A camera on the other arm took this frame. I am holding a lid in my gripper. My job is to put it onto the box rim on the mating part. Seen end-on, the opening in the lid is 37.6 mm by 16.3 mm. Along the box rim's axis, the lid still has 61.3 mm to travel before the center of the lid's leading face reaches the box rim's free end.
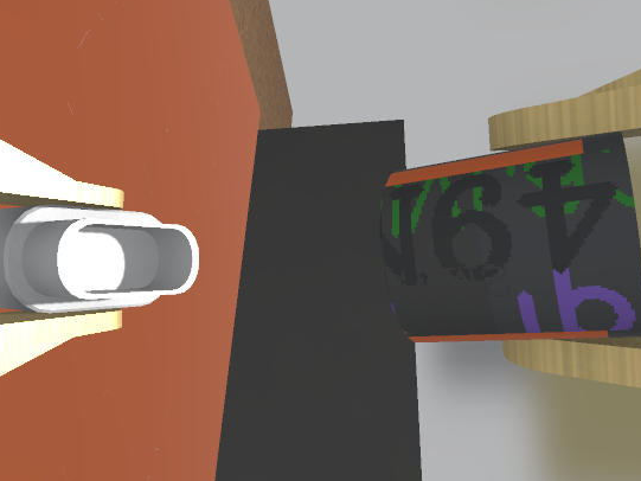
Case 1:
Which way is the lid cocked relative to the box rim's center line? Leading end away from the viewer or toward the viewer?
toward
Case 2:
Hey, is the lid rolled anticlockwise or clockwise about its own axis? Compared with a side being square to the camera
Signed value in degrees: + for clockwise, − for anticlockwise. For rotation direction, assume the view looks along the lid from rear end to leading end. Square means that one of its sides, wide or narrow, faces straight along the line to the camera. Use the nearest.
-5
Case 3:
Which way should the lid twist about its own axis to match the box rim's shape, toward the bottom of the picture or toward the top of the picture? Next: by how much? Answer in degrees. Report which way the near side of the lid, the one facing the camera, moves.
up, 8 degrees
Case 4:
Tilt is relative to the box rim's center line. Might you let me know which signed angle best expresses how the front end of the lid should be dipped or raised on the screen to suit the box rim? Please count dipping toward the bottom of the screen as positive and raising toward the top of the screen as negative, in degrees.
-6°
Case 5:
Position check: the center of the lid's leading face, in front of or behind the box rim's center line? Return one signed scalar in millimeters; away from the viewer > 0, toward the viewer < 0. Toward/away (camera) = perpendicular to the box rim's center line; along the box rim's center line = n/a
-2.2
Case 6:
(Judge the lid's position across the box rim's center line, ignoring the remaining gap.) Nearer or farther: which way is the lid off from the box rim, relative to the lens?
Nearer
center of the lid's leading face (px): (430, 245)
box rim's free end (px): (136, 259)
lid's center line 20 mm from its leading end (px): (604, 226)
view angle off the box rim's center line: 41 degrees
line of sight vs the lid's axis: 76 degrees
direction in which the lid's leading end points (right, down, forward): [-0.85, 0.11, 0.51]
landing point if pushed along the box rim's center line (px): (128, 248)
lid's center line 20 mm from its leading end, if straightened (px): (604, 243)
